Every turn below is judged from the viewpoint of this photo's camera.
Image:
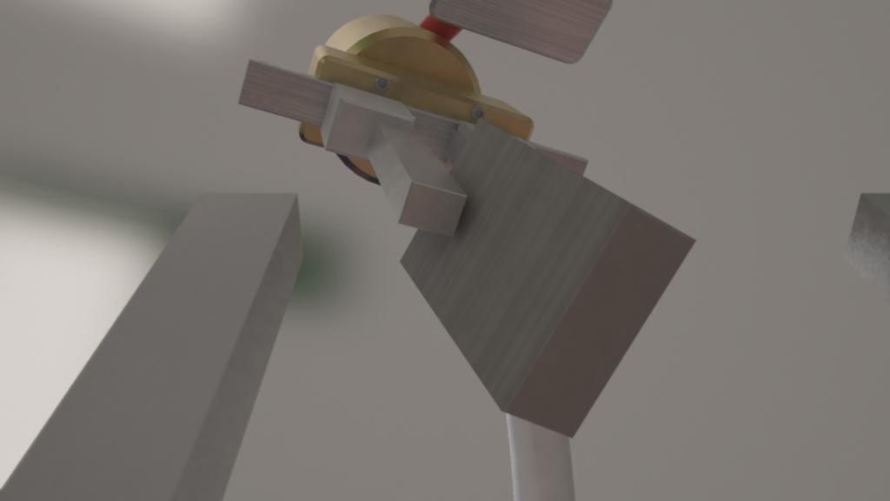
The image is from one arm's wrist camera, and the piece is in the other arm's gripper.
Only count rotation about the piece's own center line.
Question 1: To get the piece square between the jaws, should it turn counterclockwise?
yes
